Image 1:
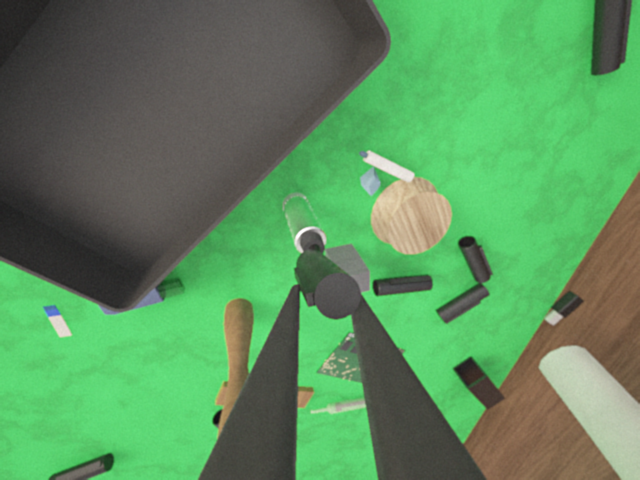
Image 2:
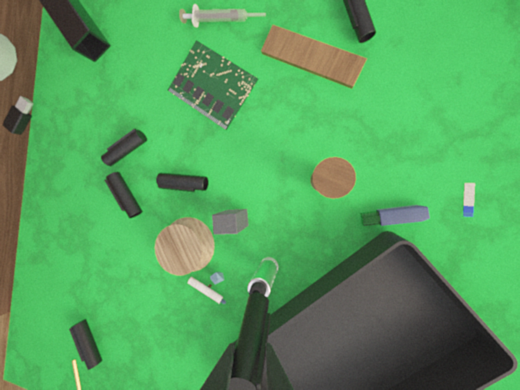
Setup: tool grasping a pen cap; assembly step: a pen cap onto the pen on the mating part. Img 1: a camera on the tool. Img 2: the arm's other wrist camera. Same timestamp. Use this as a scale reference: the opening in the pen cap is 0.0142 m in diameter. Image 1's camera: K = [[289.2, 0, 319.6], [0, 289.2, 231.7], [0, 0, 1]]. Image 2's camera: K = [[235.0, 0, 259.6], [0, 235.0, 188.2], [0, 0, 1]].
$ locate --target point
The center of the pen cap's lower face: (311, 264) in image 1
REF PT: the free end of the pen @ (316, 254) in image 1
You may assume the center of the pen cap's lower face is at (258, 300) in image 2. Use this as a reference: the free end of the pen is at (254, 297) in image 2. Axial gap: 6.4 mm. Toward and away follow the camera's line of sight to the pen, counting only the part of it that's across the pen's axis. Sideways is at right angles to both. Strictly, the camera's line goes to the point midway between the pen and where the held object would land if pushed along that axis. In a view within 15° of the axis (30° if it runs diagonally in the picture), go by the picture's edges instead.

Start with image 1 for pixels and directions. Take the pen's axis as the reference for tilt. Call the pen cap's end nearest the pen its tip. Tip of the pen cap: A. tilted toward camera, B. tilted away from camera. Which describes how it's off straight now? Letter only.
B

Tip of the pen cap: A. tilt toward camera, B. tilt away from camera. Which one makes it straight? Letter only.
A
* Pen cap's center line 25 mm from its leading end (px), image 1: (320, 275)
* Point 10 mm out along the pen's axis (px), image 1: (321, 264)
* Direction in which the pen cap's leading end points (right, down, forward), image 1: [-0.19, -0.09, 0.98]
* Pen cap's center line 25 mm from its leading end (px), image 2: (252, 333)
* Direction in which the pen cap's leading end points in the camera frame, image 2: [0.16, -0.41, 0.90]
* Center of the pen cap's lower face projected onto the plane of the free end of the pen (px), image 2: (260, 296)
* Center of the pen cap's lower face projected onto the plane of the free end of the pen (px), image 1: (308, 257)

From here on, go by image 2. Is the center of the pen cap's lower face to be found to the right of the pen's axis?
Yes
